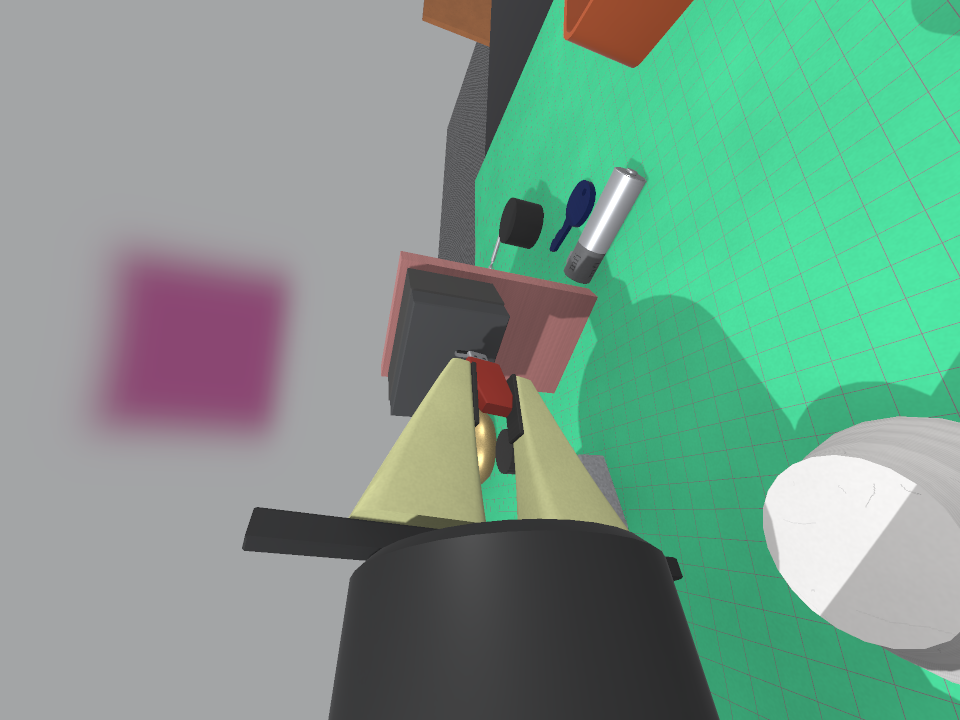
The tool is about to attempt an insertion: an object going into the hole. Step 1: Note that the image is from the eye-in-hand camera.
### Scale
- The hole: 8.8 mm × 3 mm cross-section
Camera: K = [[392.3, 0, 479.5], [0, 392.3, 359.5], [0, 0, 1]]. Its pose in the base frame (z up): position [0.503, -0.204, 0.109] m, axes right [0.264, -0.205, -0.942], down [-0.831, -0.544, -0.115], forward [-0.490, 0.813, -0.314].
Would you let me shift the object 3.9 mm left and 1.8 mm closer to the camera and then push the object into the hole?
Not yet. Swing the object's rear end 3° closer to the camera, pivoting on its leading end. Twist it 10° counterclockwise, as seen from its rear end. Then make that move, and slide it straight in.

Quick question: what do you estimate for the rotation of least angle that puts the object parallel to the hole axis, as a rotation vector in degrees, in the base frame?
[-2, 0, 3]

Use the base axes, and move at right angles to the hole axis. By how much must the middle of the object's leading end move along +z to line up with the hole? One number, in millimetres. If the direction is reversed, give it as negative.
+4.3

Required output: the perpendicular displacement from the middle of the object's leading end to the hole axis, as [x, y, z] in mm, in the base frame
[-0.4, 0.0, 4.3]
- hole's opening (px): (465, 354)
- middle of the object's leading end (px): (476, 355)
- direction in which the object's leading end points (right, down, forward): [-0.22, -0.59, 0.78]
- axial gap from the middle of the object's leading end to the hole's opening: 0.3 mm
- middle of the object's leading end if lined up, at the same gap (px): (465, 354)
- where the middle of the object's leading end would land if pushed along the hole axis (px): (476, 354)
